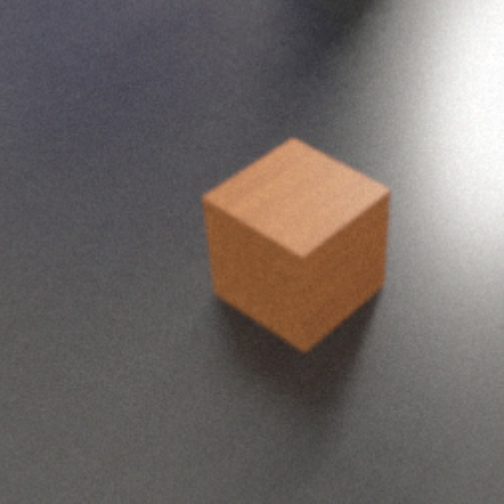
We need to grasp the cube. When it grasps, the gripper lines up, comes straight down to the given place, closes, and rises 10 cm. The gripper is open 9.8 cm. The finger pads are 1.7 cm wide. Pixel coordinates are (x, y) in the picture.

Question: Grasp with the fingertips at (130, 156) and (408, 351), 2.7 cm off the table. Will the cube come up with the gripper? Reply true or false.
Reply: true
